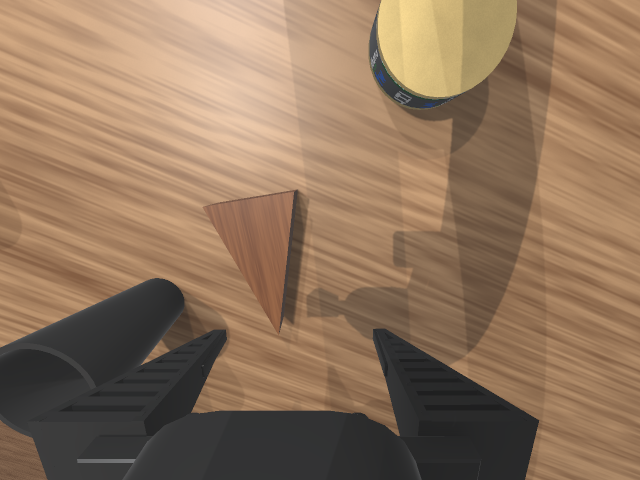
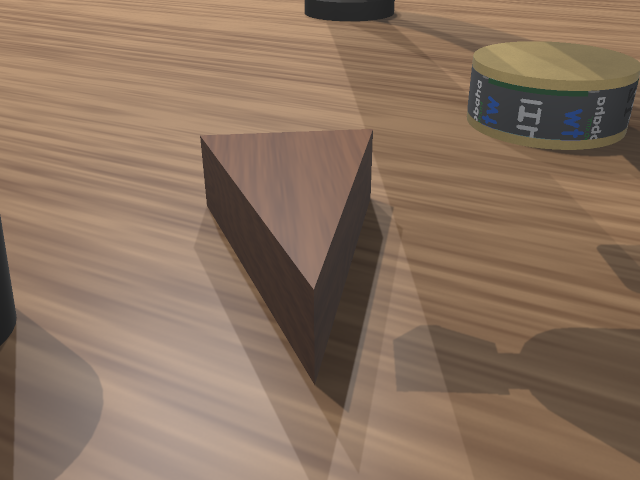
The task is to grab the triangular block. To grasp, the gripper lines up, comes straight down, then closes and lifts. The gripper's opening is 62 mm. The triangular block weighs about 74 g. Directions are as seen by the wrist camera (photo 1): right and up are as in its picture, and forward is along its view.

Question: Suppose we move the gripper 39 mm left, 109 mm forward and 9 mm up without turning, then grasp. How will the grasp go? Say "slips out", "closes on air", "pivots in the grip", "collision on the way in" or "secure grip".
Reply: secure grip

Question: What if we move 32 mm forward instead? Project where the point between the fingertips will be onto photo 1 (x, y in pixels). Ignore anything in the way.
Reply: (304, 313)

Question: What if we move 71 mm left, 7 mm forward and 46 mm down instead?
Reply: (143, 431)

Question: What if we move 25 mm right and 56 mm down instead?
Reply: (358, 466)

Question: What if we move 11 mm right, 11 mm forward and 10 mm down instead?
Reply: (325, 347)
